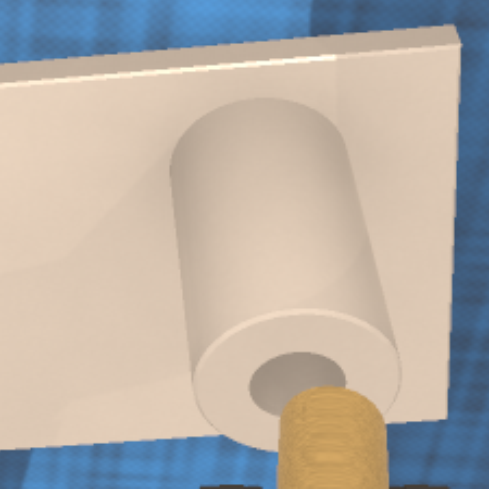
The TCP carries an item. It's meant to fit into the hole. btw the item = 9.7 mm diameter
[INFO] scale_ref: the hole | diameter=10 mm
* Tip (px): x=332, y=429

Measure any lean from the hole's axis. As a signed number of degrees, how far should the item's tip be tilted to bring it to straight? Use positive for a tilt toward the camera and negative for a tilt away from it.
+12°

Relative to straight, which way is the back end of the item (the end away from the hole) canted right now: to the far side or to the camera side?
Camera side

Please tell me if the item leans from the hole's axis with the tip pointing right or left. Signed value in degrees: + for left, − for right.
-7

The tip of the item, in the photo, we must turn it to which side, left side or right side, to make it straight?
left
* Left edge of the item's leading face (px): x=279, y=431
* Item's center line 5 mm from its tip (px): x=332, y=466
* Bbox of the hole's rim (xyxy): [249, 352, 345, 418]
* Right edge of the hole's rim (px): x=345, y=378
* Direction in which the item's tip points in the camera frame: [0.18, -0.36, 0.91]
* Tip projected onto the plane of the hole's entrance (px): x=310, y=315

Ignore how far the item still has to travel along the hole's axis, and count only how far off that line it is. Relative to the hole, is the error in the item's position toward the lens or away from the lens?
Toward the lens

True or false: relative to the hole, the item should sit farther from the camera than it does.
True
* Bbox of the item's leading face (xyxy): [279, 386, 386, 471]
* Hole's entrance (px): x=297, y=385
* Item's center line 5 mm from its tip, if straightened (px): x=341, y=474

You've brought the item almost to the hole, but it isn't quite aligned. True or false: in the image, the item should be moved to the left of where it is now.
True

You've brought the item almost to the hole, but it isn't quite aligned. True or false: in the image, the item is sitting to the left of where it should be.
False
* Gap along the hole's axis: 14 mm
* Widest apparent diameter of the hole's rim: 97 px
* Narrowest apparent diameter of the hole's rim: 66 px
